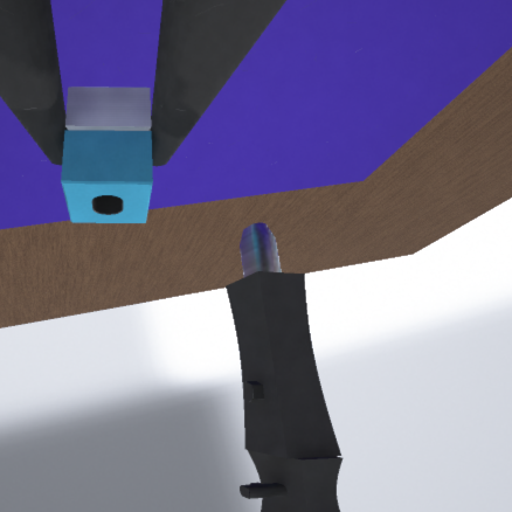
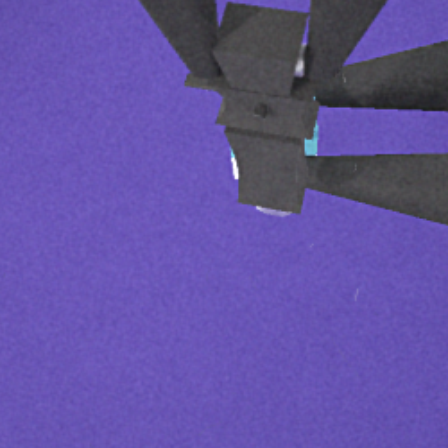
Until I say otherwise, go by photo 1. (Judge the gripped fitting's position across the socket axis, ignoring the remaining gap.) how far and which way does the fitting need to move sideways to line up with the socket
30 mm left
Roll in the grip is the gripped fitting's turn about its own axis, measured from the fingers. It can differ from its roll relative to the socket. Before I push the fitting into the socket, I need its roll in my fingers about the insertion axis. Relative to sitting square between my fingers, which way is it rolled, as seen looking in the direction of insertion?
Clockwise
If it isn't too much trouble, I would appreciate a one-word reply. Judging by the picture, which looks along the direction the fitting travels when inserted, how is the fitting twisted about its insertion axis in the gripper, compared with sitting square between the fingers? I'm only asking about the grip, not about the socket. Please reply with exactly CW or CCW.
CW
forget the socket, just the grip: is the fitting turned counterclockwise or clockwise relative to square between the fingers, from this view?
clockwise
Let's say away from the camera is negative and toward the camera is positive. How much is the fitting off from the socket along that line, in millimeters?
-5 mm
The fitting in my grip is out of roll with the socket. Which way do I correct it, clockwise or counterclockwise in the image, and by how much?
Counterclockwise, by 14°.
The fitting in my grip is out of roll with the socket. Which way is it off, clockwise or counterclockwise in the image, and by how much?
Clockwise, by 14°.
